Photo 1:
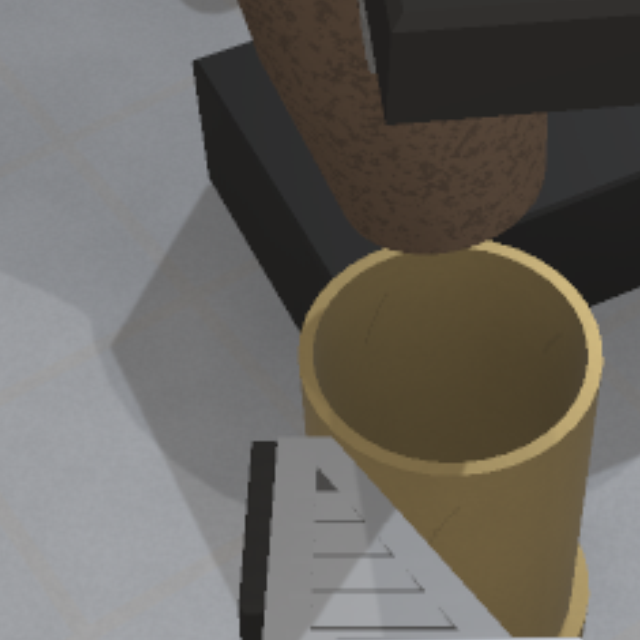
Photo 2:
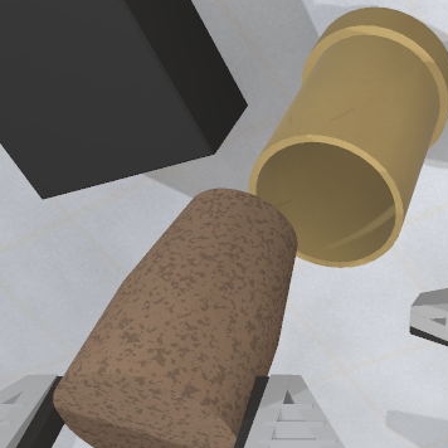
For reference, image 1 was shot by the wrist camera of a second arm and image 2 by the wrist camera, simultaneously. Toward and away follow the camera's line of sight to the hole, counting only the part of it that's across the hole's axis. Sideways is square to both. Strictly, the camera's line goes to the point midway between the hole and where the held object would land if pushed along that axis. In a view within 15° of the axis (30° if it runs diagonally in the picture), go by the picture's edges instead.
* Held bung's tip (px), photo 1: [441, 177]
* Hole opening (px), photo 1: [449, 349]
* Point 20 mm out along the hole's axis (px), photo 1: [452, 205]
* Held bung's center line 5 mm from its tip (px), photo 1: [432, 139]
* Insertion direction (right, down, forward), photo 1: [0.03, 0.62, 0.78]
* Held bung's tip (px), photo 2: [242, 230]
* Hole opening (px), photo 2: [326, 205]
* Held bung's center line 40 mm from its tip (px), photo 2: [153, 418]
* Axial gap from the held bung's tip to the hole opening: 11 mm
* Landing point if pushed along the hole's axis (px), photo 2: [261, 196]
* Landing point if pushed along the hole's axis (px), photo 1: [440, 254]

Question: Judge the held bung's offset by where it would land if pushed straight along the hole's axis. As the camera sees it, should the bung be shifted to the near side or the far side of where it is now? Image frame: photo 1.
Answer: the near side

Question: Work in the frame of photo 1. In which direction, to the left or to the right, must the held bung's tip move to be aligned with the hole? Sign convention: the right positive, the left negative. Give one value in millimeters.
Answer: 1

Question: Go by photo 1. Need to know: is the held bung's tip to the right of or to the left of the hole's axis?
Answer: Left

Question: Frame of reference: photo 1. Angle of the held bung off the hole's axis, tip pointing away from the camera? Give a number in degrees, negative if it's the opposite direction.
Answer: -1
